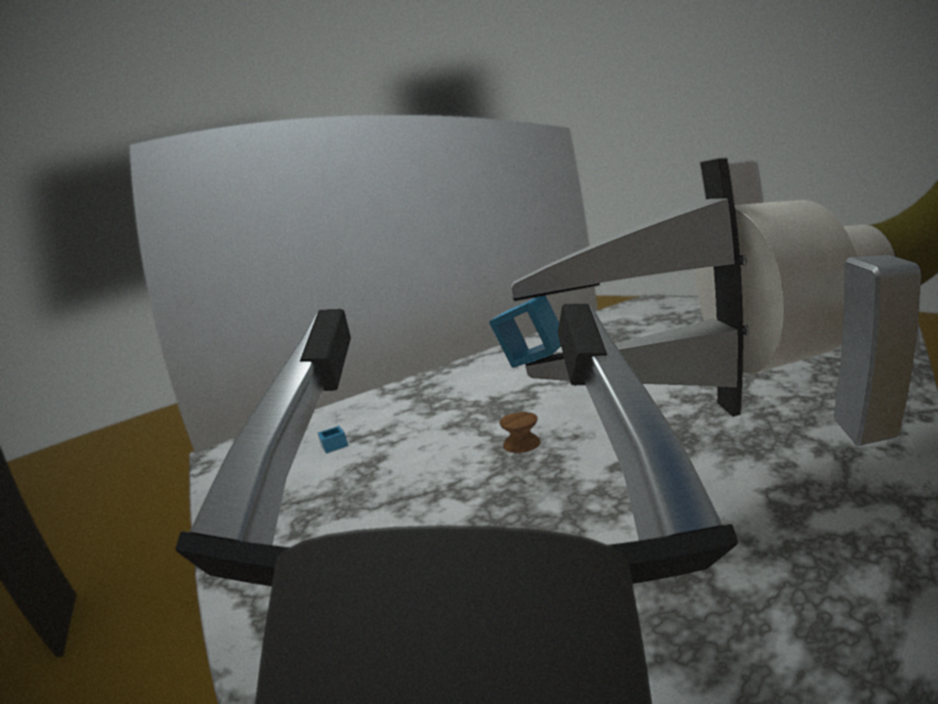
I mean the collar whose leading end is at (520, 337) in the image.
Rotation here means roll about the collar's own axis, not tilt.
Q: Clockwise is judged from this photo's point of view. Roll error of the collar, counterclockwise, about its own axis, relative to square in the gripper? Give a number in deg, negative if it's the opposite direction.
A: 19
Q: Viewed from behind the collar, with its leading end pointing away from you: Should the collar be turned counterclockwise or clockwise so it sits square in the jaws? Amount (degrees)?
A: Counterclockwise, 19°
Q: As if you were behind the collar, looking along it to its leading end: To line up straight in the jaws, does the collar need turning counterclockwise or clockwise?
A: Counterclockwise
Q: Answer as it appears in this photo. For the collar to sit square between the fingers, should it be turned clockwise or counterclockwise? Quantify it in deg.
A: Clockwise, 19°
